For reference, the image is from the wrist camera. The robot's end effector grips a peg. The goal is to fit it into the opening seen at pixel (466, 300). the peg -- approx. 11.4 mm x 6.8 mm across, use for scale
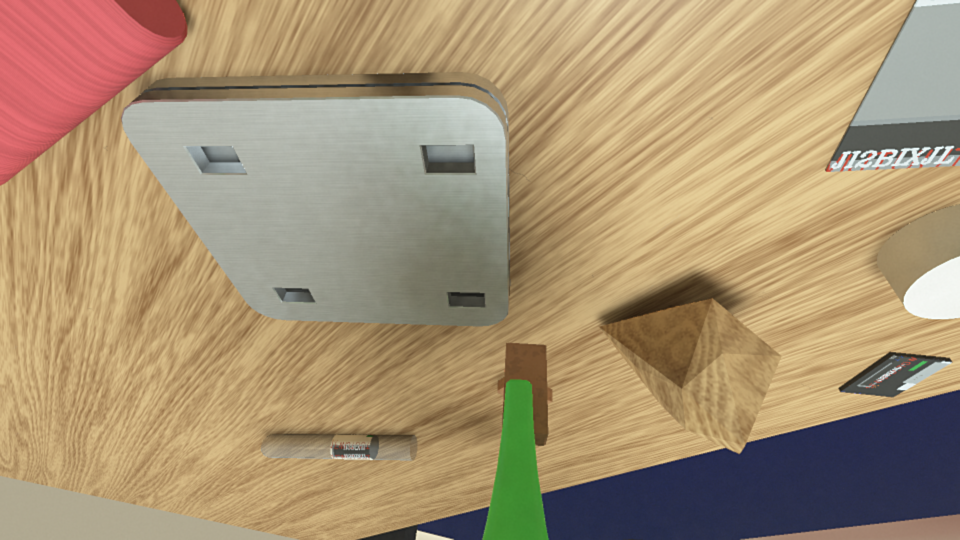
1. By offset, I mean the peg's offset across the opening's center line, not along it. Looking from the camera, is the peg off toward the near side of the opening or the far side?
Near side
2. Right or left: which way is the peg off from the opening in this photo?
It's off to the right.
